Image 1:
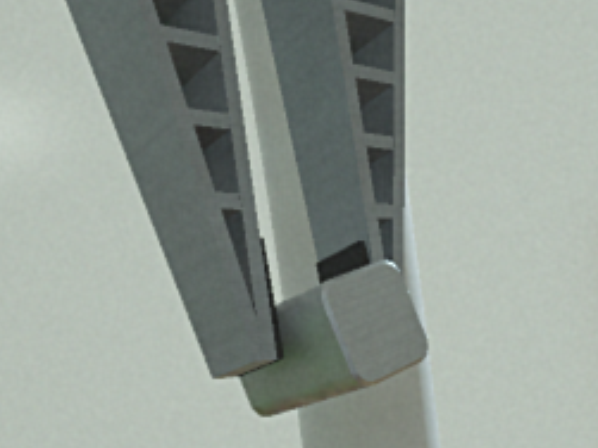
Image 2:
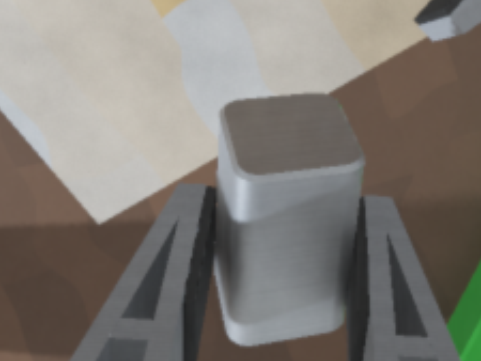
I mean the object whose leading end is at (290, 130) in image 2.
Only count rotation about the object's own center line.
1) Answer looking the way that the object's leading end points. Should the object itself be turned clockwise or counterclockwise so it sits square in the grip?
Counterclockwise
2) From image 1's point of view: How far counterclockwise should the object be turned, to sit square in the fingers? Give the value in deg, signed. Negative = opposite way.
-16
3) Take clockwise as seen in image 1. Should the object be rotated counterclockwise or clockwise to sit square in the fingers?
Clockwise
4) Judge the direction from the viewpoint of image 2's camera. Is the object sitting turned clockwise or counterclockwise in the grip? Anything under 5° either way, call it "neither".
Counterclockwise
